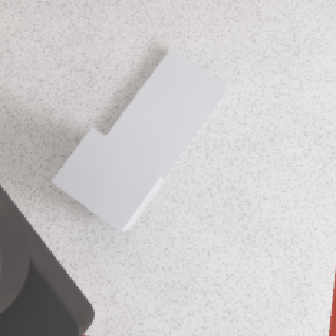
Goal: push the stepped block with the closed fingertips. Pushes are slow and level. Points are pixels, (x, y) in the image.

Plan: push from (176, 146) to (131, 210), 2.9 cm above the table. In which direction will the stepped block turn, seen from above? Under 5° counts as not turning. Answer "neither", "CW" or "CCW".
CW
